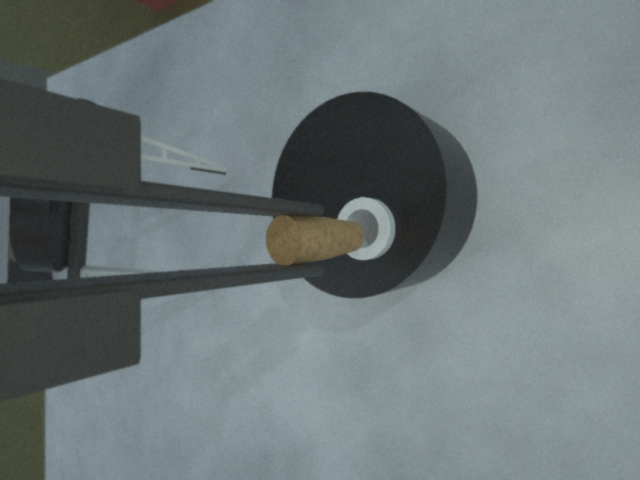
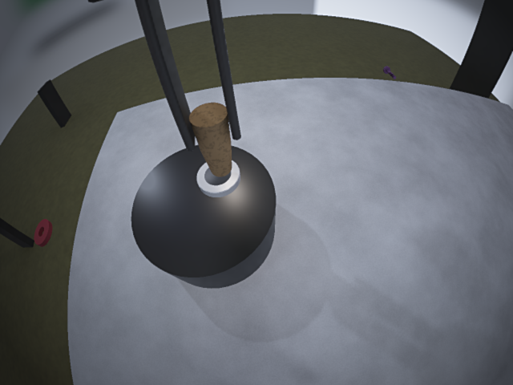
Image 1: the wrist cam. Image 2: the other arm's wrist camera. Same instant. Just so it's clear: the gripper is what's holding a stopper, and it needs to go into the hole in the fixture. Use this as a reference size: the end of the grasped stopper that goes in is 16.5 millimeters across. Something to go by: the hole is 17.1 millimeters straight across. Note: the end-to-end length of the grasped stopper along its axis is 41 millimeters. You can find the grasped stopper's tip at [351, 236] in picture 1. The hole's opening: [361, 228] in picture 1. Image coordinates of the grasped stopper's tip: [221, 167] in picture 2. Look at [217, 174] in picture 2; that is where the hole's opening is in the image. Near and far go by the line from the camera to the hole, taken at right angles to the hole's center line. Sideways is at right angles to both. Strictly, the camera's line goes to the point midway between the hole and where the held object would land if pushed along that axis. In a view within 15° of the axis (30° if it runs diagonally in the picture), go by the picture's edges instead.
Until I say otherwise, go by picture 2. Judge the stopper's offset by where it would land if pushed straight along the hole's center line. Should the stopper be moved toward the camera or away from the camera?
away from the camera

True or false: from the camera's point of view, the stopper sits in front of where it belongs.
True

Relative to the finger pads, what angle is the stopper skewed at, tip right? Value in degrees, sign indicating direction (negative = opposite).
-2.4

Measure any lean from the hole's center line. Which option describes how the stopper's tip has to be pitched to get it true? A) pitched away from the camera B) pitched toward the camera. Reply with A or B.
B

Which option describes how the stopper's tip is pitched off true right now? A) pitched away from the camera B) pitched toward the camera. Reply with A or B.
A
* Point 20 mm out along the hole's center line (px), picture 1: [334, 228]
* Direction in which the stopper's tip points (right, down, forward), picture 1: [0.64, -0.04, 0.77]
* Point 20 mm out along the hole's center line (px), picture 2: [210, 151]
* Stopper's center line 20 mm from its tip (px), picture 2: [215, 144]
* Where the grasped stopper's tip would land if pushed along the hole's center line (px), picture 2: [223, 174]
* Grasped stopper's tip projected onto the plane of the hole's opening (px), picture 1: [359, 236]

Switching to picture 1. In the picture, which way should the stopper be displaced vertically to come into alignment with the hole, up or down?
Up

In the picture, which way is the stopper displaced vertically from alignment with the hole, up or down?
Down
